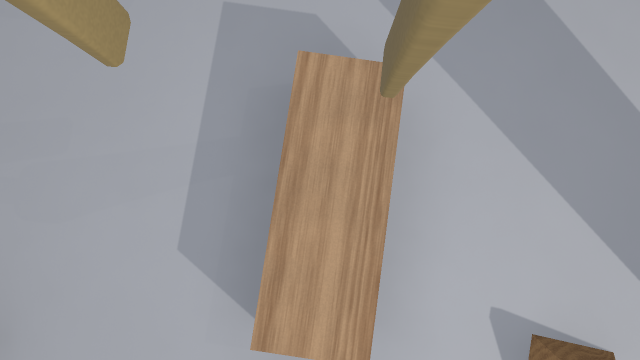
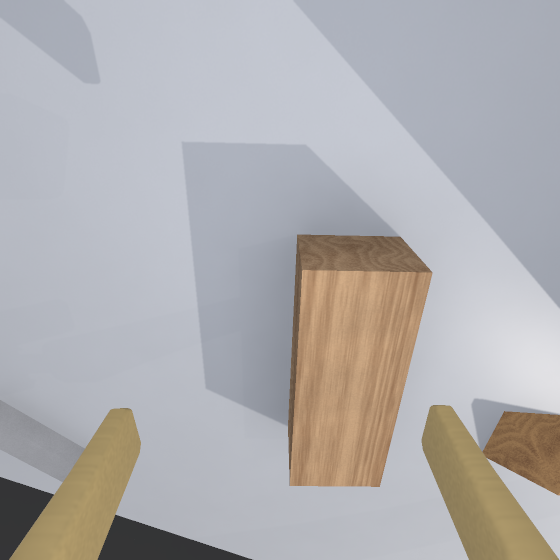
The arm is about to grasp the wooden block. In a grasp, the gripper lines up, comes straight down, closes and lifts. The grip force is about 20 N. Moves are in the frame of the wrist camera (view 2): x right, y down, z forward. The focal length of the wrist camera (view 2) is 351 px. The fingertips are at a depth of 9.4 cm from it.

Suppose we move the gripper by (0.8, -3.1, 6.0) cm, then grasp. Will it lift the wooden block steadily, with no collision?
No.

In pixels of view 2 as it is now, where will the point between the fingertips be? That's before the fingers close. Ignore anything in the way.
(299, 297)

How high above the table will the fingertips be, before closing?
1.4 cm
